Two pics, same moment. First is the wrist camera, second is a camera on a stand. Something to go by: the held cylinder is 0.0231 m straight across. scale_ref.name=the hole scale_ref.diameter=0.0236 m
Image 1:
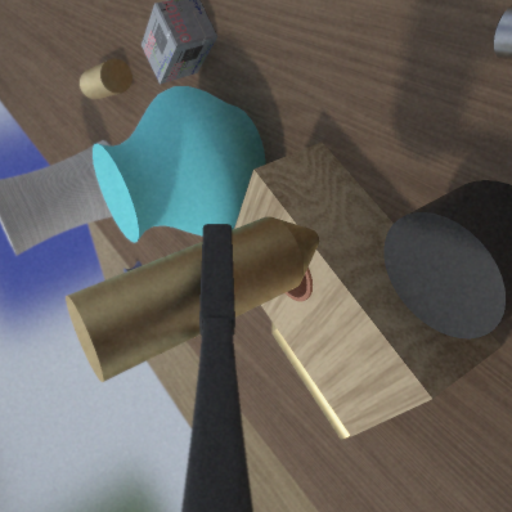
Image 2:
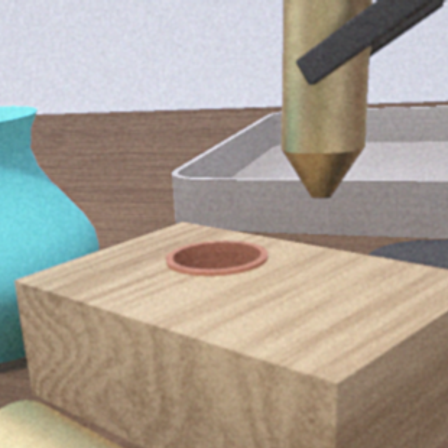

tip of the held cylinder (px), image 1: (313, 237)
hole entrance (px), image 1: (287, 270)
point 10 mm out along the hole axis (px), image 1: (266, 280)
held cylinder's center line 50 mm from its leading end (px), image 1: (171, 300)
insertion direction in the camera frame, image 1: [0.84, -0.39, 0.38]
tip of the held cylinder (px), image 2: (321, 197)
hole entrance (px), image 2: (216, 255)
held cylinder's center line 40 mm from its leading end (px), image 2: (325, 48)
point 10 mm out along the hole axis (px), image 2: (214, 218)
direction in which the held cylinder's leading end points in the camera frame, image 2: [0.05, 0.93, 0.36]
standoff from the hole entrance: 8 mm
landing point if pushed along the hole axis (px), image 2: (320, 223)
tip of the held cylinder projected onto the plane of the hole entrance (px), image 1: (331, 228)
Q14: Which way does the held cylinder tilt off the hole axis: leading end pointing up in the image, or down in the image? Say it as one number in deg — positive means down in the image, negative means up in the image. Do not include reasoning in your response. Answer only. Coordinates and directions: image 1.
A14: 2.1
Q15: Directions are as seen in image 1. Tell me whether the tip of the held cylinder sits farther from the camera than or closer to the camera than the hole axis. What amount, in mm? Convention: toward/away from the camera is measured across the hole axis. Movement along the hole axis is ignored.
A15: closer, 39 mm
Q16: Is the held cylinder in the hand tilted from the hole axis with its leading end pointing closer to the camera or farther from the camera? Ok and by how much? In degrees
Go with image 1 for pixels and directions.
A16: farther, 2.8°
